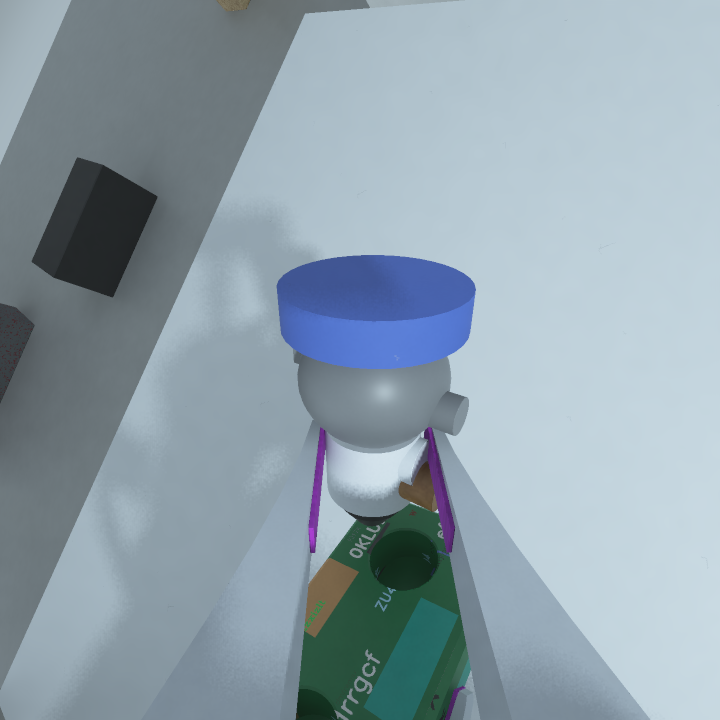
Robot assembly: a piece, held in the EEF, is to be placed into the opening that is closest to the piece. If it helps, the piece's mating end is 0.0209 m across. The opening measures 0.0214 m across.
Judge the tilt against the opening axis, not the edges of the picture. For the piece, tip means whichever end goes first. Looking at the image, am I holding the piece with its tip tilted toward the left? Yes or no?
Yes
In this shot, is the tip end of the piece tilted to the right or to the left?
It's tilted to the left.
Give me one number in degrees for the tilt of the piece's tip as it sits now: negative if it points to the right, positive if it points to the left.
+9°
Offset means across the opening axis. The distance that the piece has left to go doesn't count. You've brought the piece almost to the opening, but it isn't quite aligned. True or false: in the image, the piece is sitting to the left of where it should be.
True
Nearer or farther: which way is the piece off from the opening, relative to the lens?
Farther
